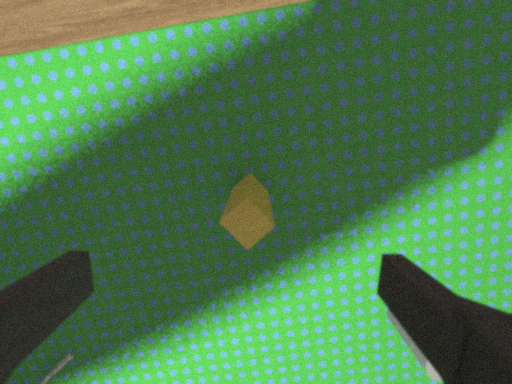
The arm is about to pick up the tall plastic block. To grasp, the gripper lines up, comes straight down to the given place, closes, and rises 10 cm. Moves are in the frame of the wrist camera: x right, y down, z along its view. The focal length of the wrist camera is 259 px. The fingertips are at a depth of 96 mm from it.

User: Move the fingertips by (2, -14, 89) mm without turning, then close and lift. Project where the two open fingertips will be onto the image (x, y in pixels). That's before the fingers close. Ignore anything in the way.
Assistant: (173, 213) and (323, 215)

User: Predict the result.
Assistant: It's held firmly, and lifts cleanly.
